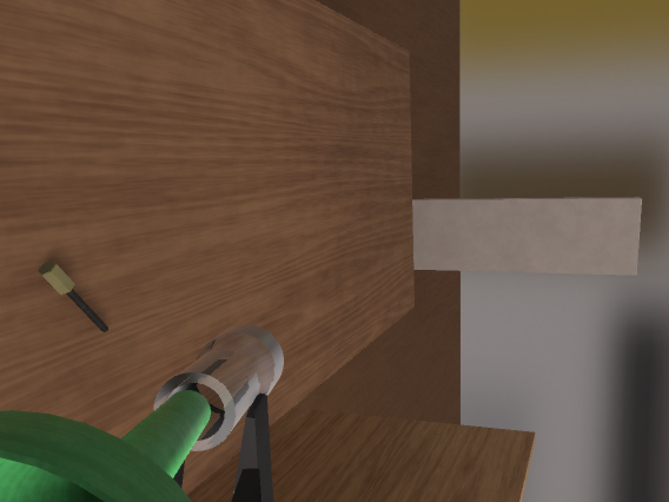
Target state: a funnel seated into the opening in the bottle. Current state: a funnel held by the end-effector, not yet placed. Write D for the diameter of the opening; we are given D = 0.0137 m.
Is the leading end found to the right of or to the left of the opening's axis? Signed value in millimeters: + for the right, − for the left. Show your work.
Leading end at (188, 411), opening at (194, 412)
Gap along the axis ≈ 5.3 mm
Pushed straight in, it lands at (195, 404)
Its miss has a component of 1.0 px to the right
Scale that way ≈ 4.41 px/mm
Offset = 1.0 / 4.41 = 0.2 mm
=> 0.2

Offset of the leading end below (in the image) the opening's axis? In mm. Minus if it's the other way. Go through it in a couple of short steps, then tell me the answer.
Leading end at (188, 411), opening at (194, 412)
Gap along the axis ≈ 5.3 mm
Pushed straight in, it lands at (195, 404)
Its miss has a component of 7.5 px toward the top of the picture
Scale that way ≈ 4.25 px/mm
Offset = 7.5 / 4.25 = 1.8 mm
=> -1.8

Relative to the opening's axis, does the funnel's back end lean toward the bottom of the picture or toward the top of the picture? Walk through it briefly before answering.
Leading end at (188, 411)
30 mm back along its center line: (138, 468)
If it were straight, that would be at (135, 460)
The difference has a component of 8.0 px toward the bottom of the picture
At about 5.56 px/mm, that's 8.0 / 5.56 = 1.4 mm
Its back end leans asin(1.4 / 30) = 3° that way, so its leading end points toward the top of the picture
=> down
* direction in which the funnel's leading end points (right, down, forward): [-0.04, -0.18, 0.98]
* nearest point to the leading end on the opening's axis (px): (187, 419)
